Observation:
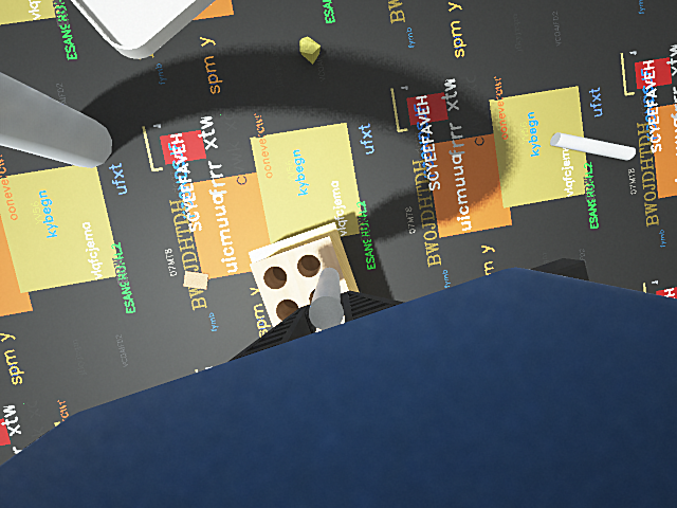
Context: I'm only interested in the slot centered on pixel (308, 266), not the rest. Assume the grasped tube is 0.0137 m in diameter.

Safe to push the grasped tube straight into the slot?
Not yet. Swing the grasped tube's back end 2 degrees right, pivoting on its leading end. Move the grasped tube 14.2 mm left and 7.5 mm up in the image. Then guide it straight in.
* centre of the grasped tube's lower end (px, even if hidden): [329, 277]
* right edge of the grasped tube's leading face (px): [338, 277]
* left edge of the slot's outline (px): [297, 266]
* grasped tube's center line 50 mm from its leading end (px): [328, 292]
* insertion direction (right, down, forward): [-0.06, -0.06, 1.00]
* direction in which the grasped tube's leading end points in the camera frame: [-0.02, -0.08, 1.00]
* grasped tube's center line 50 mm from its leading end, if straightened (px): [332, 290]
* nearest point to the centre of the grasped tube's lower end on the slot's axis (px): [308, 266]
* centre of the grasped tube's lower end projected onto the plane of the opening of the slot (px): [329, 276]
